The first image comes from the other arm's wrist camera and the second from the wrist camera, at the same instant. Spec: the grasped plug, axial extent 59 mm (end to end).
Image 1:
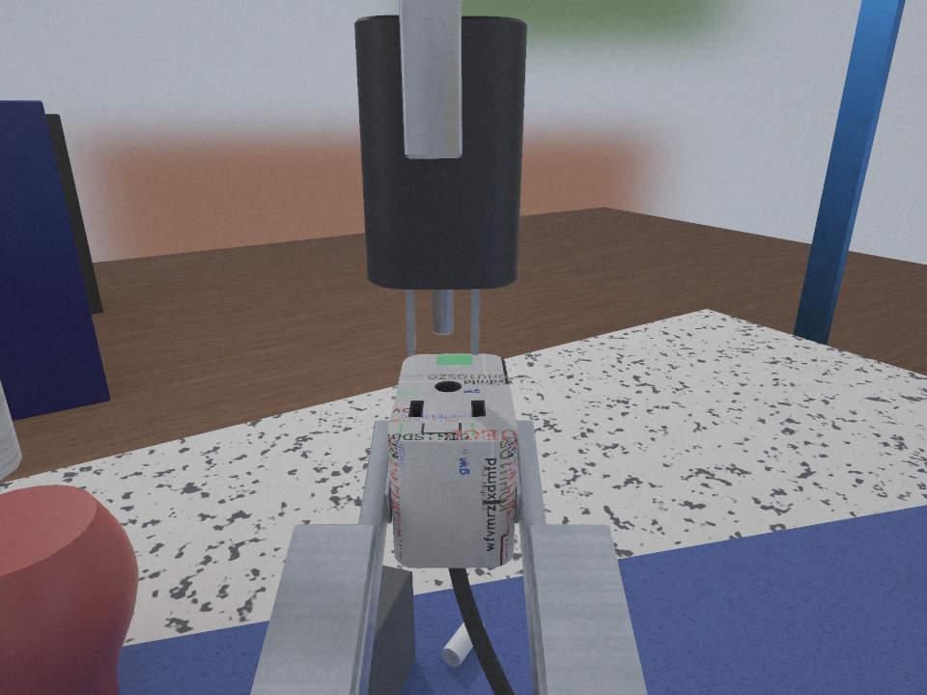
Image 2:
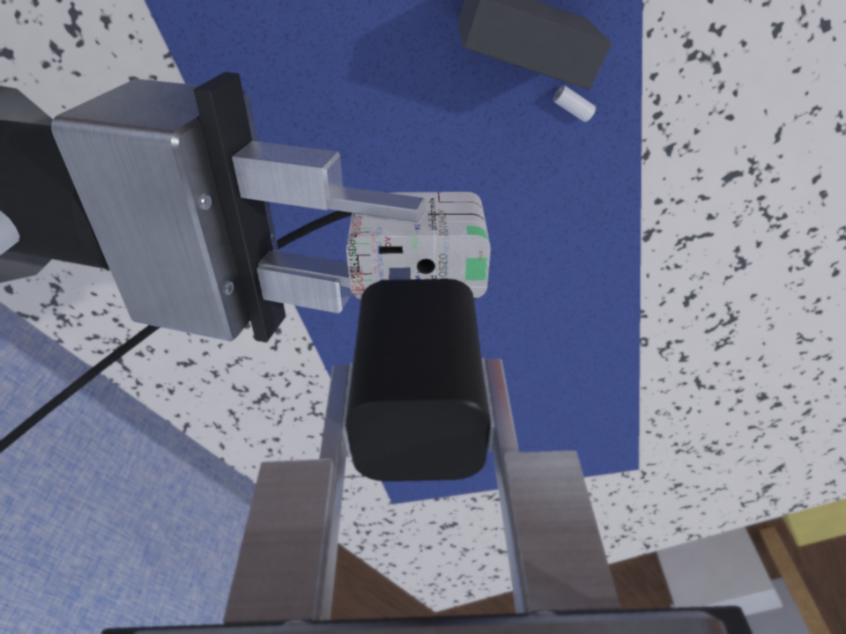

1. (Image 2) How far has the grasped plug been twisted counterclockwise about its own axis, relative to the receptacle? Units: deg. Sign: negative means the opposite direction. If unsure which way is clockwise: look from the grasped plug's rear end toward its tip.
2
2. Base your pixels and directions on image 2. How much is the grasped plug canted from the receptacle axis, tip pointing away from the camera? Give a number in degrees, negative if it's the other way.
0
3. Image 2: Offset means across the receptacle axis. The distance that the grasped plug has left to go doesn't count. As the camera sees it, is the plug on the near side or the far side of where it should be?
the near side
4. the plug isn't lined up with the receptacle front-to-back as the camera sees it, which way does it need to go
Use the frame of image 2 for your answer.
back, away from the camera
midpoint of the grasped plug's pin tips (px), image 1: [443, 341]
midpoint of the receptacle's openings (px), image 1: [447, 397]
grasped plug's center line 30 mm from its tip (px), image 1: [442, 196]
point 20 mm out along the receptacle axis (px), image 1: [446, 307]
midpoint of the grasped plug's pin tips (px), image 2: [418, 285]
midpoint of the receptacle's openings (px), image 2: [407, 266]
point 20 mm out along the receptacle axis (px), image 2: [407, 305]
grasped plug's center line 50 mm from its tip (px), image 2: [418, 413]
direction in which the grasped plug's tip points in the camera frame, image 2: [-0.01, -0.64, 0.76]
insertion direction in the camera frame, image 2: [-0.02, -0.64, 0.77]
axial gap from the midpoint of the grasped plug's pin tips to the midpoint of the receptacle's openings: 11.6 mm
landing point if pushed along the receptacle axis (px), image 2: [417, 264]
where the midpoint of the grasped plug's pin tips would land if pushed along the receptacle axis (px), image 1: [443, 391]
